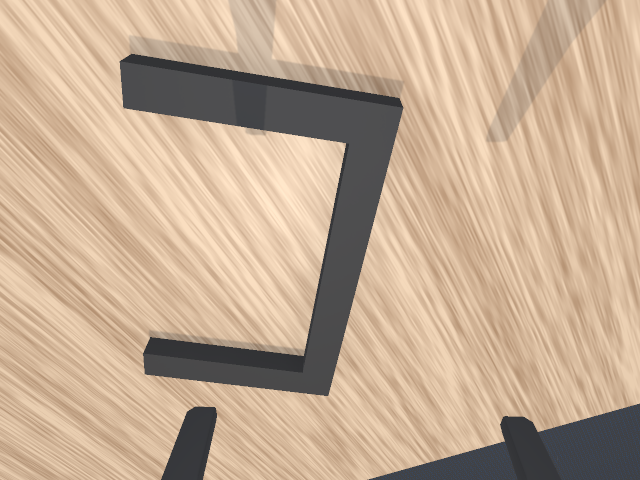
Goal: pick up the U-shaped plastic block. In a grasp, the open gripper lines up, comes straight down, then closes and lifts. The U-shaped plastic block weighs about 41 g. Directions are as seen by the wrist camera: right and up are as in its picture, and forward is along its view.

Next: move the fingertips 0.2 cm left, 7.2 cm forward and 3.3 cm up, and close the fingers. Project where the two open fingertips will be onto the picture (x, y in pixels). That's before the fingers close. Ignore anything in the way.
[251, 266] and [428, 271]

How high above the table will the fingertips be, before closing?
0.6 cm

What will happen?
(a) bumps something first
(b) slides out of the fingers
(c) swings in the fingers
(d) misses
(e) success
e

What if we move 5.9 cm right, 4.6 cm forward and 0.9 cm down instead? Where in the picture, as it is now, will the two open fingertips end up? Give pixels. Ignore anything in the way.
[412, 388] and [618, 394]
